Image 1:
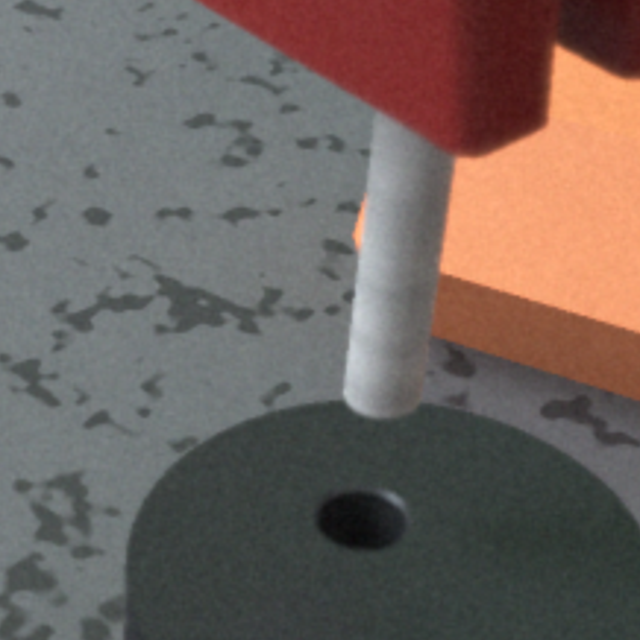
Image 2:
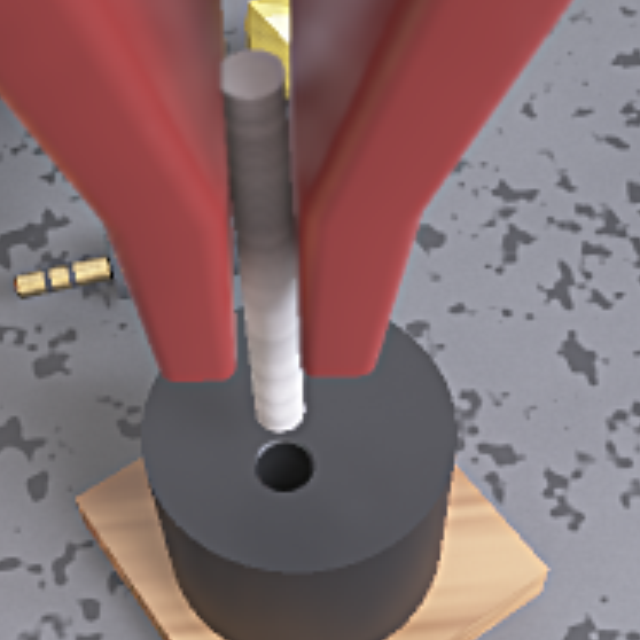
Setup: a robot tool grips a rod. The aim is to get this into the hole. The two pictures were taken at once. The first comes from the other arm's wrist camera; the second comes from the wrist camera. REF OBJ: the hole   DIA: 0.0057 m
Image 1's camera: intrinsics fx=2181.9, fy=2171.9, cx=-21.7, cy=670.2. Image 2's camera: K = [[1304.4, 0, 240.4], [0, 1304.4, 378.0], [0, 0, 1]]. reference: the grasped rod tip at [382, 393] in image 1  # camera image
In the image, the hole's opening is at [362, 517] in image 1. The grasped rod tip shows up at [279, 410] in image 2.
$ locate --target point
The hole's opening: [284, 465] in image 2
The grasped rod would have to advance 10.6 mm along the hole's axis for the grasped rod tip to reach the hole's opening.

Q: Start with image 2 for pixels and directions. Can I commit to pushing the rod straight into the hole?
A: Yes. It's lined up and straight, so push it straight in.
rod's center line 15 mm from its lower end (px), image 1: [409, 186]
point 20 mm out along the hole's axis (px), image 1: [394, 265]
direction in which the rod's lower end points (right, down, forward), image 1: [0.03, 0.68, 0.73]
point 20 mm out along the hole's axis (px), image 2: [275, 361]
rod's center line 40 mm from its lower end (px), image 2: [255, 124]
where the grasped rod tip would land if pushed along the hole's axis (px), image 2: [284, 462]
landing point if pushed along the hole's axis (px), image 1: [365, 520]
